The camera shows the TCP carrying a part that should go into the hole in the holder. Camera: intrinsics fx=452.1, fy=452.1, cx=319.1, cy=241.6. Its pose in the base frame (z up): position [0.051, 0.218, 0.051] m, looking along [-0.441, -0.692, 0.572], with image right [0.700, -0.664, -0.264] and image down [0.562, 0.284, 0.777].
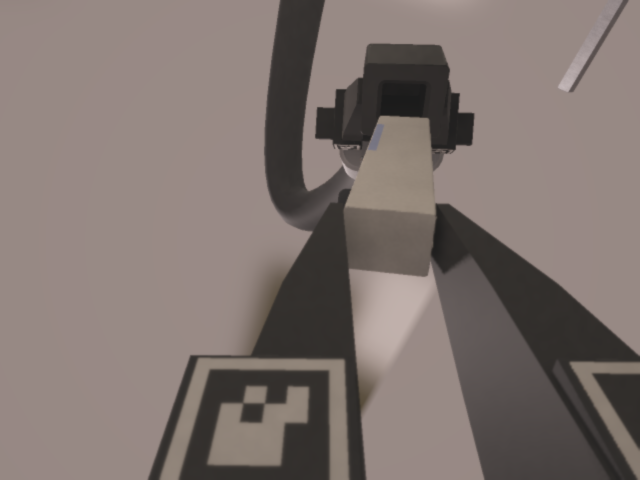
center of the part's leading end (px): (402, 136)
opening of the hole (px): (402, 102)
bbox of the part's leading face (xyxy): [376, 115, 429, 156]
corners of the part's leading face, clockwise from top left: (379, 115), (429, 118), (425, 156), (376, 153)
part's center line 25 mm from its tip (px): (399, 154)
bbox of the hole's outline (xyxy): [380, 84, 427, 119]
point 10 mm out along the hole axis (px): (403, 110)
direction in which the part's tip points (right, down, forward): [0.20, -0.45, 0.87]
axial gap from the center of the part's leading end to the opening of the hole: 40.6 mm
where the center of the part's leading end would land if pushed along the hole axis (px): (400, 99)
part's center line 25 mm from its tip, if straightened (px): (404, 167)
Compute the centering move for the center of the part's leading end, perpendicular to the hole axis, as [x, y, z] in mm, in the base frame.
[1.4, -1.1, 1.0]
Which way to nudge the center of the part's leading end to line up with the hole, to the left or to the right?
right
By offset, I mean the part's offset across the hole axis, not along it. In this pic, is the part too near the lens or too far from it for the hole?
Too near
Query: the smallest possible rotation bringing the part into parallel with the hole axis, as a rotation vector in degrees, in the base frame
[7, -5, -7]
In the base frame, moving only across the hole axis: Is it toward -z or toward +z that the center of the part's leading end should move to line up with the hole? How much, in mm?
1.0 mm +z
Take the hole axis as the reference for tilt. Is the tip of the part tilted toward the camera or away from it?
away
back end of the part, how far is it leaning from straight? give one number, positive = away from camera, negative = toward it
-10°
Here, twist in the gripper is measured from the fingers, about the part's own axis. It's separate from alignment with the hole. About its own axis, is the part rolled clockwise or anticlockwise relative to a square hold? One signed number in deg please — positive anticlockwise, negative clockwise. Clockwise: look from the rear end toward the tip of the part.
-1
